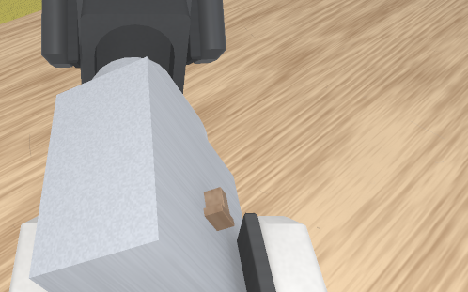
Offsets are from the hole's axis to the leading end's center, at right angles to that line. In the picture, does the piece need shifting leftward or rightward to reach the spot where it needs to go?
It needs shifting leftward.
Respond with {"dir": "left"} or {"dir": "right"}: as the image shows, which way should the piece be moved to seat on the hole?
{"dir": "left"}
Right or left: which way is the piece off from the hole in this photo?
It's off to the right.
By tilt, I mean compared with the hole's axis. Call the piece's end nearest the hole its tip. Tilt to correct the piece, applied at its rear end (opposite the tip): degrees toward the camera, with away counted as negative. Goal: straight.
2.3°
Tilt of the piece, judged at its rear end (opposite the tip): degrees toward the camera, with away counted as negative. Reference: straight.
-2.3°
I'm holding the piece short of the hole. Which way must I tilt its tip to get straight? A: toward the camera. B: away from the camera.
B
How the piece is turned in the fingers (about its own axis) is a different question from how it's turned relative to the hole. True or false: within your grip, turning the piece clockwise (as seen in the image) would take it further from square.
False
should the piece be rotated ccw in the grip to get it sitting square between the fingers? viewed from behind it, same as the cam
no
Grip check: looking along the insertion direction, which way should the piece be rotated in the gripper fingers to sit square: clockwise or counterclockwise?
Clockwise
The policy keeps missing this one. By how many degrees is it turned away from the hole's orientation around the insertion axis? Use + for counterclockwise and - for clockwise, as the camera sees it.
30.2°
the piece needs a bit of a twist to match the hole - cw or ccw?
cw
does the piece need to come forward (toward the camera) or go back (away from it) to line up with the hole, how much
forward, 1 mm
